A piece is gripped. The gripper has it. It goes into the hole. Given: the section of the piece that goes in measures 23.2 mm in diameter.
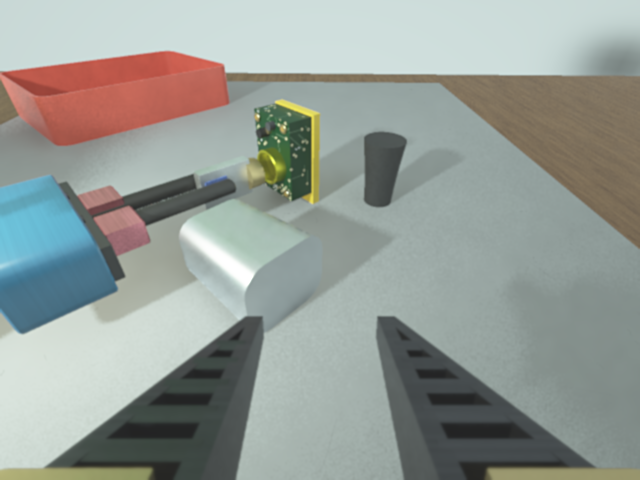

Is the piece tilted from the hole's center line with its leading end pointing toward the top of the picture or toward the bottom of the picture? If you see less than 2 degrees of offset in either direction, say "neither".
neither
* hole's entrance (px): [266, 167]
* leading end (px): [256, 171]
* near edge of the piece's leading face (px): [263, 168]
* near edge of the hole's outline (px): [273, 165]
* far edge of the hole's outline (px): [259, 170]
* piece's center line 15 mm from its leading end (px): [240, 176]
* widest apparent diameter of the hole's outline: 29 px
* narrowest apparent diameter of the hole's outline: 14 px
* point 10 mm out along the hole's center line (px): [256, 171]
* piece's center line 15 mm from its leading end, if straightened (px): [240, 176]
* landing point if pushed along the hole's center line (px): [266, 167]
